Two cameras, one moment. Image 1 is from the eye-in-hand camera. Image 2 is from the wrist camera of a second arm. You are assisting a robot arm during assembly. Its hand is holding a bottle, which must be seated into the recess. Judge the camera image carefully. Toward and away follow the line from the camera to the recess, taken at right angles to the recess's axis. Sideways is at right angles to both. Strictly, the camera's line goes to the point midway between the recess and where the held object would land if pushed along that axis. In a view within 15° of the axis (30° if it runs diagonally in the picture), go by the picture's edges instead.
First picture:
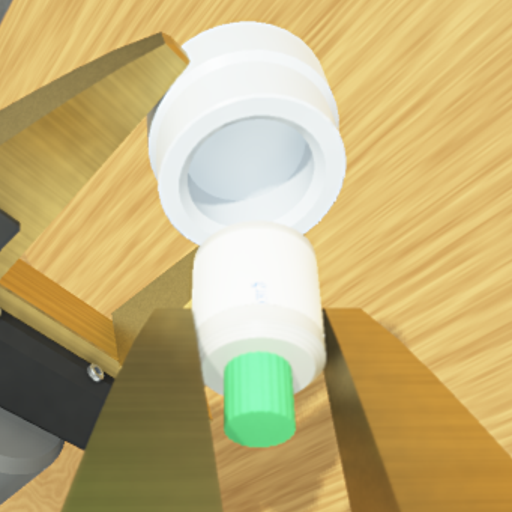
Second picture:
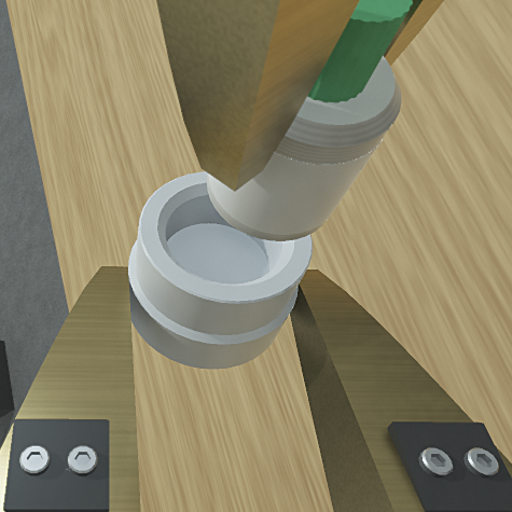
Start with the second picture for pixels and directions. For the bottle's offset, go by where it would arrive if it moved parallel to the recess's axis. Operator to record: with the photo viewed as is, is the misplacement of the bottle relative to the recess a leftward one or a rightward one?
Rightward

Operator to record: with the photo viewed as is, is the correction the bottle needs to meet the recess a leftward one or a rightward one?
Leftward

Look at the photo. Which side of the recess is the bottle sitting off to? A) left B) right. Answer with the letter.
B

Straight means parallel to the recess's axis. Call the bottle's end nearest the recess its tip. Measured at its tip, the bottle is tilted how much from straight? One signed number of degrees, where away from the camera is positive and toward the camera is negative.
+7°

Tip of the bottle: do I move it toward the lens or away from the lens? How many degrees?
Toward the lens, 7°

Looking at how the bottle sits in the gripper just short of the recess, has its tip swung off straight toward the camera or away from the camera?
Its tip has swung 7° away from the camera.

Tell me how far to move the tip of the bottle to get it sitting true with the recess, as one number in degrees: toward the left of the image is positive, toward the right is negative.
-3°

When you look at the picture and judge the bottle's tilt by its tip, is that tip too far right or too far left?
The tip is too far left.

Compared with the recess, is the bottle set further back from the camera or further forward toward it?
Further forward
